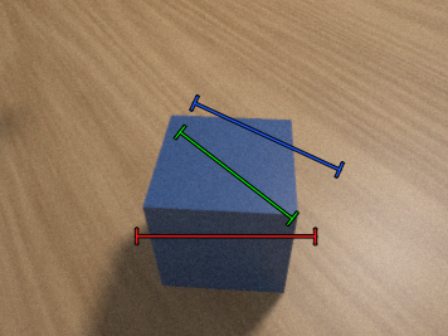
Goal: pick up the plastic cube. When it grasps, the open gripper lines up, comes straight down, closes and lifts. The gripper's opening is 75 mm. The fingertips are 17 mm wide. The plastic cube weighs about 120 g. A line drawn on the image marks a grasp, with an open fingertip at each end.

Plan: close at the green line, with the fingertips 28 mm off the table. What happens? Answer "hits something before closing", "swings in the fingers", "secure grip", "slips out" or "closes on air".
hits something before closing
